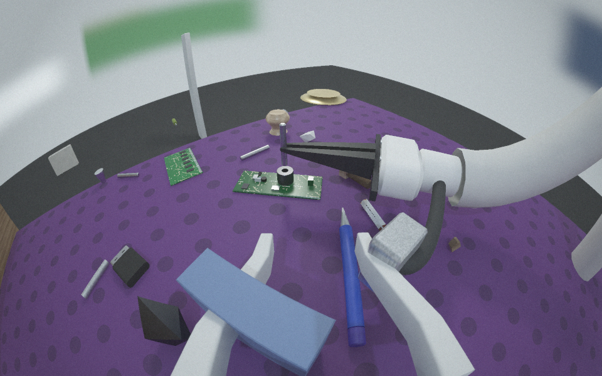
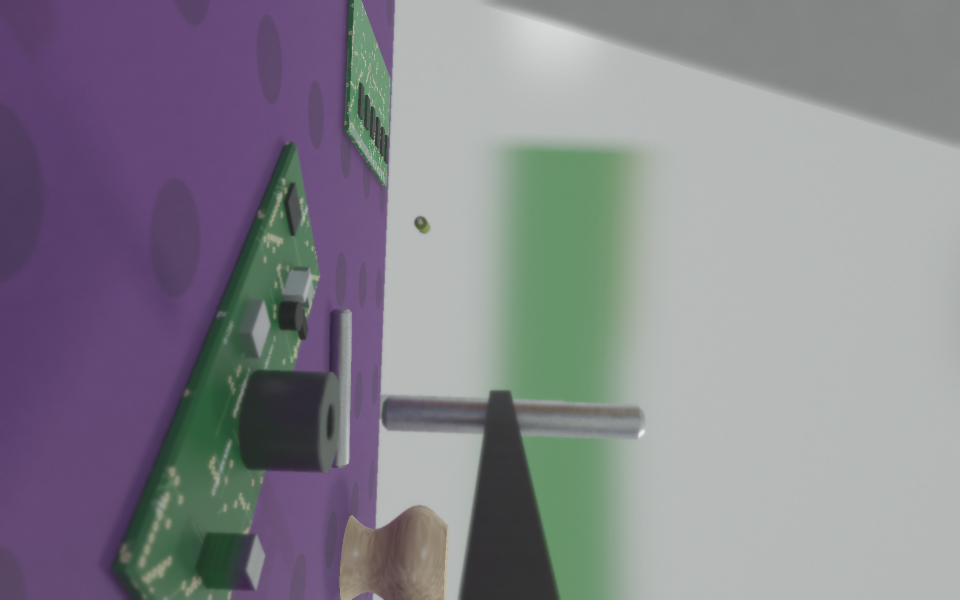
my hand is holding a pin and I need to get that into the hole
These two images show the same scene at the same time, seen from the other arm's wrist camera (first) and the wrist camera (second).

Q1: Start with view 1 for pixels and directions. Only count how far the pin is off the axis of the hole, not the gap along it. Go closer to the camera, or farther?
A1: Farther.

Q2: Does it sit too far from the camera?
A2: No.

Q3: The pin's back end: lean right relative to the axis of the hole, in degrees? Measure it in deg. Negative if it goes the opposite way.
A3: 0.0

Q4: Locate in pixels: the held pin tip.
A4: [284, 164]

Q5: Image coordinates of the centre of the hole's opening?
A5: [285, 170]

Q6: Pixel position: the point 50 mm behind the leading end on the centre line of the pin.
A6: [282, 126]

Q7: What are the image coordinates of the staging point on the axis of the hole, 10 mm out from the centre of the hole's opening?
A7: [284, 163]

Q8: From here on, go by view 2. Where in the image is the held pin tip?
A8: [383, 413]

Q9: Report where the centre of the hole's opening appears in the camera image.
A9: [330, 421]

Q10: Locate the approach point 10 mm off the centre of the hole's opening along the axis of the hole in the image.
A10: [378, 423]

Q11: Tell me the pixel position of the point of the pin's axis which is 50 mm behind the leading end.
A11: [627, 421]

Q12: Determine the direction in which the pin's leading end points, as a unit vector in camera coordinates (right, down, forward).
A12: [-1.00, -0.03, 0.00]

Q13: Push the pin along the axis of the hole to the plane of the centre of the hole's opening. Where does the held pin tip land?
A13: [326, 411]

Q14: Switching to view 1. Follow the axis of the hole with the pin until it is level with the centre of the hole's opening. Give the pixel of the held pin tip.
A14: [285, 172]

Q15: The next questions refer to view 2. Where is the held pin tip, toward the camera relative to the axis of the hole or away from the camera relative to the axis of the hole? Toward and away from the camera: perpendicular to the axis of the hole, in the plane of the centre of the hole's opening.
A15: toward

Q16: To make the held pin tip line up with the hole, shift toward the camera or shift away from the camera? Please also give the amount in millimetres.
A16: away, 4.9 mm
